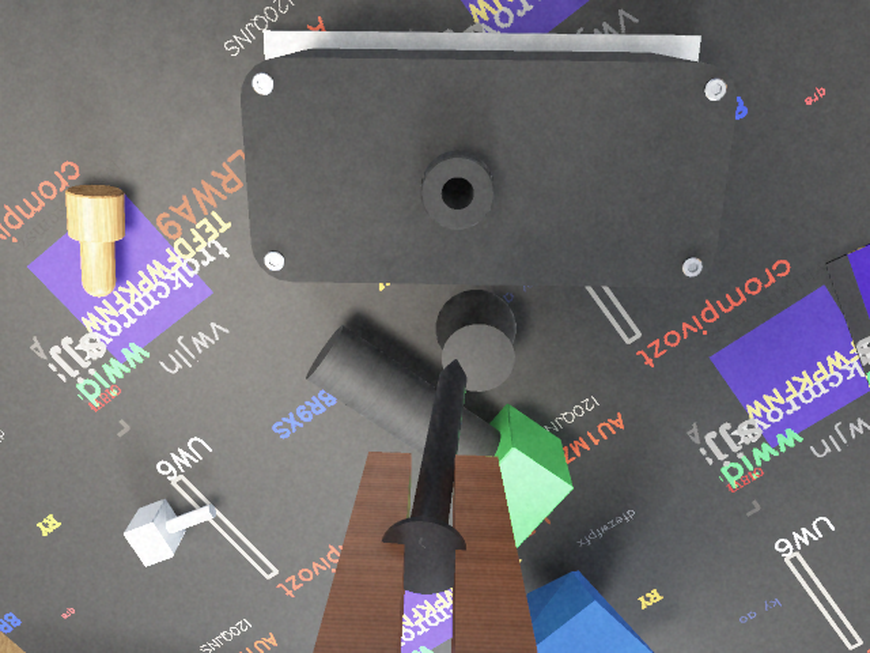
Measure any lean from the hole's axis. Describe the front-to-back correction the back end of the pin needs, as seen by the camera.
Leaning toward the camera

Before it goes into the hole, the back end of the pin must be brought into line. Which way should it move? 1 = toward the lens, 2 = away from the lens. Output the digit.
1

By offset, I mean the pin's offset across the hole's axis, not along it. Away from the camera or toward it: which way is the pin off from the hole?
away

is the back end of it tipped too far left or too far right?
left

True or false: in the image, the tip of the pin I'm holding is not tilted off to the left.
True

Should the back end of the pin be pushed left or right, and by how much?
Right, 5°

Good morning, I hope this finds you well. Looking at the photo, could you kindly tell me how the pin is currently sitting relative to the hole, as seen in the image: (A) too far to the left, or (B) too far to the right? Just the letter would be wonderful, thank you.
A

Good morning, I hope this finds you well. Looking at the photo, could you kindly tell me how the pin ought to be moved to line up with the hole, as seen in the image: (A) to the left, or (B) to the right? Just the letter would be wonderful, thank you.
B
